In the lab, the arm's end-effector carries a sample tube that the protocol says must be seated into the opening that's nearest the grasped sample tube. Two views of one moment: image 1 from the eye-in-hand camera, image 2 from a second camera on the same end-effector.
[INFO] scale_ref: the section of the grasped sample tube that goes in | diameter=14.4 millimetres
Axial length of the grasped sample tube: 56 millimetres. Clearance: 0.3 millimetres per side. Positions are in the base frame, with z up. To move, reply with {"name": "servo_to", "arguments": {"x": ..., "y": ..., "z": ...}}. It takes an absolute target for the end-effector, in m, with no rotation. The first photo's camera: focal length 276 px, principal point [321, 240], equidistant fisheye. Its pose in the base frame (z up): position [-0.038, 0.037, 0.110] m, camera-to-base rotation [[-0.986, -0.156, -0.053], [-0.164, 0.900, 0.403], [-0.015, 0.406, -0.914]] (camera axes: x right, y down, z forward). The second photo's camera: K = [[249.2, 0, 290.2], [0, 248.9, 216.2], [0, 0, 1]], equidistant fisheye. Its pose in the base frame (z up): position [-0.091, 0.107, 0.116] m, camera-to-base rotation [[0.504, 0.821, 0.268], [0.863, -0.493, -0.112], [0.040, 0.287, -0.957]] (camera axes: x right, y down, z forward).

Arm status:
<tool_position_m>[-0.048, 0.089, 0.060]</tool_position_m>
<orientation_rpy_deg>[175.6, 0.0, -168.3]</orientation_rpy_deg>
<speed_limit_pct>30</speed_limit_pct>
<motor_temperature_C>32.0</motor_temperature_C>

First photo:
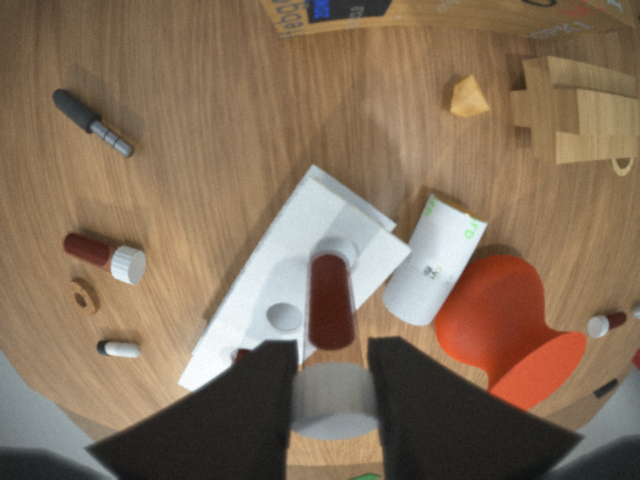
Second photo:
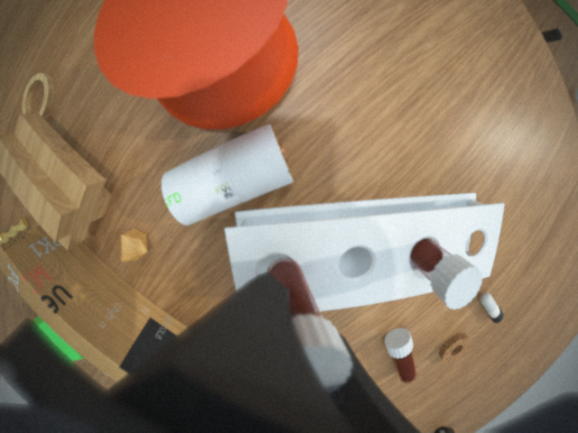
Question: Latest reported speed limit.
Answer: 30%
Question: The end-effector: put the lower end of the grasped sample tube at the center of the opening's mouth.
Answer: {"name": "servo_to", "arguments": {"x": -0.050, "y": 0.086, "z": 0.059}}
